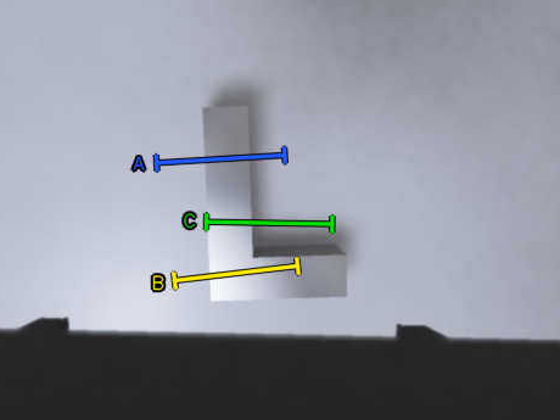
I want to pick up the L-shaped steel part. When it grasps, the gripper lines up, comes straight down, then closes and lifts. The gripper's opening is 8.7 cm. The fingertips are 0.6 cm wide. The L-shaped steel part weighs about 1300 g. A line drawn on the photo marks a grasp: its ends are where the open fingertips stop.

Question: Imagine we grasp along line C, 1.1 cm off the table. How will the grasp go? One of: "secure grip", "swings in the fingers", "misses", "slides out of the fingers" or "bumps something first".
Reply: secure grip
